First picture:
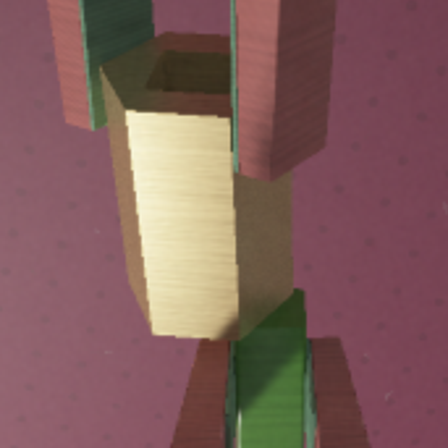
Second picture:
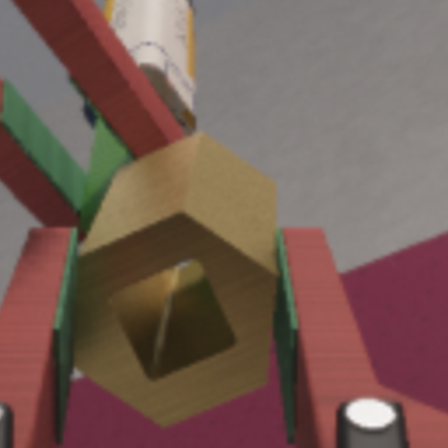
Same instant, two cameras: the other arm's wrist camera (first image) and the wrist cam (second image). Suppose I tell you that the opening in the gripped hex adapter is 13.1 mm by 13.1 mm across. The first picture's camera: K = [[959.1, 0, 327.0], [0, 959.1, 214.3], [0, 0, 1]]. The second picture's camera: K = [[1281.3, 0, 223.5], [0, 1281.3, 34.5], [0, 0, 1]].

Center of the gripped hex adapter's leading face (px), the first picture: (210, 288)
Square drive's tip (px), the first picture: (270, 307)
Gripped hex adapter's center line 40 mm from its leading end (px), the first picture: (197, 95)
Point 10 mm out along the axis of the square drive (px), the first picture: (270, 260)
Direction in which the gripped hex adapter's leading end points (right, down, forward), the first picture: [-0.02, 0.80, 0.60]
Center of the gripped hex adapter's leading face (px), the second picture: (194, 219)
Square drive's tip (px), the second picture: (129, 232)
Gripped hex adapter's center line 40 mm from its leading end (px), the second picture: (175, 309)
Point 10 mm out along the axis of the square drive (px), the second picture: (126, 259)
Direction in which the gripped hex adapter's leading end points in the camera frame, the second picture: [0.04, -0.16, 0.99]
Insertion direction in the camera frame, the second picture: [-0.03, -0.29, 0.96]
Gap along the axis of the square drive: 2.1 mm
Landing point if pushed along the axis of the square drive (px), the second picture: (194, 213)
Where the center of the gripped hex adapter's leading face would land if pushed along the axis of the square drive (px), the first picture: (210, 298)
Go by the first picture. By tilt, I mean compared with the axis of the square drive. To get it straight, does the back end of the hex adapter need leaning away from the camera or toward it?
Away from the camera
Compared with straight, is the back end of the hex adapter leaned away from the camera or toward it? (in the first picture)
Toward the camera
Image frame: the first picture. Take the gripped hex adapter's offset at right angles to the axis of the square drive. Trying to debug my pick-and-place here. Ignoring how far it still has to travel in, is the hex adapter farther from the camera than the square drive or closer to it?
Farther
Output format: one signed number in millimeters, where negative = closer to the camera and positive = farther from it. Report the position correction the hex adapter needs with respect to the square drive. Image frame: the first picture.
-3.6
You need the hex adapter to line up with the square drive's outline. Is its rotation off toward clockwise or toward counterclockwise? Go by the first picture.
It's off toward clockwise.
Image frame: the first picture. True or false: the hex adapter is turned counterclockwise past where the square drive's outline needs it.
False
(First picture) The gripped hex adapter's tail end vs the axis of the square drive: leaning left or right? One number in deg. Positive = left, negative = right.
1
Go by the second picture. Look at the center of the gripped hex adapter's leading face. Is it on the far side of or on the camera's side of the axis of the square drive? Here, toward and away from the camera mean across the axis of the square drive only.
Camera's side
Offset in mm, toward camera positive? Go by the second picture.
3.7 mm
